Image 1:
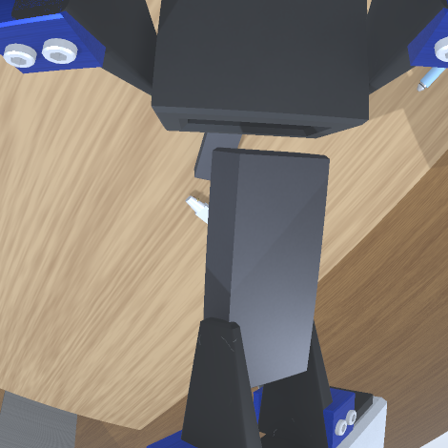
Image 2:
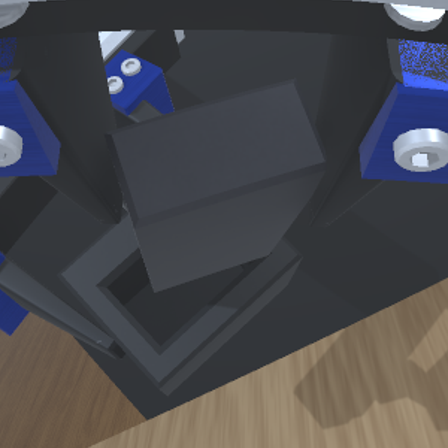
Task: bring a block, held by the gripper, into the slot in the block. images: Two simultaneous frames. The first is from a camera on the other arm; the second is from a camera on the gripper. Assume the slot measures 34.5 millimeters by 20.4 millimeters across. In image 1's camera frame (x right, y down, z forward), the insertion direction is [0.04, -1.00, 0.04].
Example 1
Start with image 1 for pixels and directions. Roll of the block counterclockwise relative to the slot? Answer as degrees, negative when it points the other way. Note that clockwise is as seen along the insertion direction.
-24.0

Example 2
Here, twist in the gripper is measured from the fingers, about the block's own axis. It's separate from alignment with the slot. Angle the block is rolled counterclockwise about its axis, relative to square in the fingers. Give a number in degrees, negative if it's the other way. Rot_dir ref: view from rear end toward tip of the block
19.9

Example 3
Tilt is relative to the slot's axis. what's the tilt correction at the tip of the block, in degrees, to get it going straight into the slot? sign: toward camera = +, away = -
-4.8°

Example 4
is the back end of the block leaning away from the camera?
yes
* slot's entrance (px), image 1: (250, 128)
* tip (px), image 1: (272, 151)
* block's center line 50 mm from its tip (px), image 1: (258, 323)
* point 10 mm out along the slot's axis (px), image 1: (249, 165)
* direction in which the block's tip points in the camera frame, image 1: [0.08, -1.00, -0.04]
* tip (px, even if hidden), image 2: (201, 245)
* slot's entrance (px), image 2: (184, 268)
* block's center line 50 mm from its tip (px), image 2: (212, 184)
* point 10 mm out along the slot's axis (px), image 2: (182, 258)
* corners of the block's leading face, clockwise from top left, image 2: (140, 238), (245, 205), (262, 253), (157, 288)
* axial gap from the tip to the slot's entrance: 5.9 mm
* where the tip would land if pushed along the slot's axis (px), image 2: (202, 252)
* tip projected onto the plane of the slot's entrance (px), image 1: (273, 129)

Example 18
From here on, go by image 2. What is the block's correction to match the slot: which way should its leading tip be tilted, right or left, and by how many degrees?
Right, 2.0 degrees

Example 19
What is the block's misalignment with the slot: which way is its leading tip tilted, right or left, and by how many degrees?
Left, 2.0 degrees

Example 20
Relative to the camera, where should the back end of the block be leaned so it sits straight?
Away from the camera

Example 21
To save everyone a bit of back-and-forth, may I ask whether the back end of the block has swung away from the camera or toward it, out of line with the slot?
Toward

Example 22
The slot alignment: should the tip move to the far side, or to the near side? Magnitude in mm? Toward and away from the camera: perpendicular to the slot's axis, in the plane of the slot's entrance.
near side, 3.8 mm

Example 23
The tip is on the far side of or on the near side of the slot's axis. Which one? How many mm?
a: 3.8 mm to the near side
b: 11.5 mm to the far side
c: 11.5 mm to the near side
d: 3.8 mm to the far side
d
